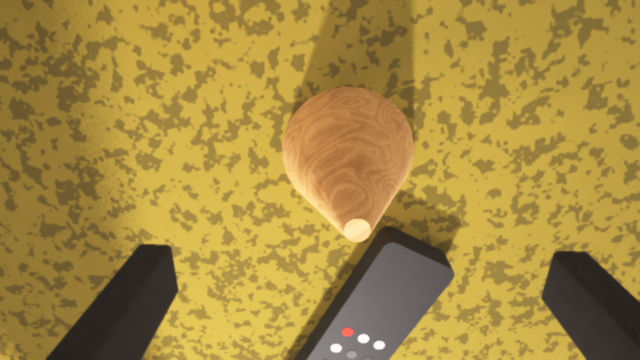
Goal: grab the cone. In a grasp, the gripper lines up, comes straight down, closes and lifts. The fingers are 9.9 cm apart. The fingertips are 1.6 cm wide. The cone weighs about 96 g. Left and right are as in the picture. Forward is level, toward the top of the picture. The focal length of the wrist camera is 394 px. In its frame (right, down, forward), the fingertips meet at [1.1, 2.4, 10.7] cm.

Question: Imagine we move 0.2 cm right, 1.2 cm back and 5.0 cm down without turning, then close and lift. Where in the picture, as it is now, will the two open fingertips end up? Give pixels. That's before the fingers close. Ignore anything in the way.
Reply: [230, 218] and [478, 222]

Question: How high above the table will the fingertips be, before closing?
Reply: 8.1 cm

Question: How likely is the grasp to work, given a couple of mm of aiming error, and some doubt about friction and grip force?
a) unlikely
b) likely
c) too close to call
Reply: b

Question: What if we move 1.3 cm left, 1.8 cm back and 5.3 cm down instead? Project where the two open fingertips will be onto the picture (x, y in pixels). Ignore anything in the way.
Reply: [198, 226] and [436, 230]

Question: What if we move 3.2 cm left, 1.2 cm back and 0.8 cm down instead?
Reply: [89, 281] and [415, 287]

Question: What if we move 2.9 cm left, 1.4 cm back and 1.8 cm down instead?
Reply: [114, 269] and [415, 274]

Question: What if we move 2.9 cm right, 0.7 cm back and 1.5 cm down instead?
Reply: [290, 255] and [610, 261]

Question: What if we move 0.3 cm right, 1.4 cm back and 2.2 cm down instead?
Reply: [214, 262] and [510, 267]

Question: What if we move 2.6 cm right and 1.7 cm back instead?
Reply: [275, 317] and [622, 324]
